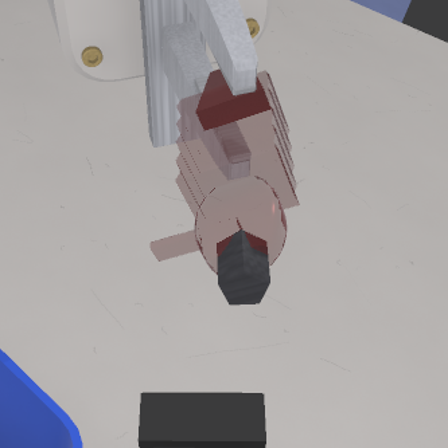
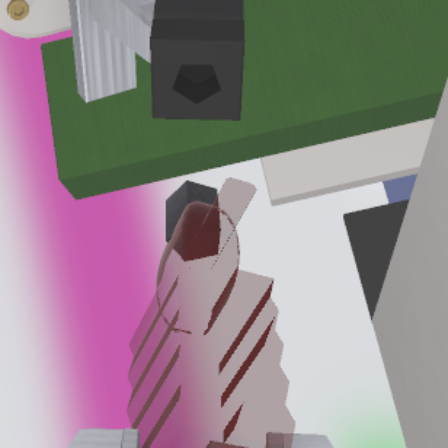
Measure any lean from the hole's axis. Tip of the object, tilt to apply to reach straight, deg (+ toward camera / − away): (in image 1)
-3°

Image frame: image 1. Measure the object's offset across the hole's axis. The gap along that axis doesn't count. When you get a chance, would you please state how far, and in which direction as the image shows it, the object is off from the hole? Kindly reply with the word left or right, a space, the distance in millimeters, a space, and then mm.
right 6.2 mm
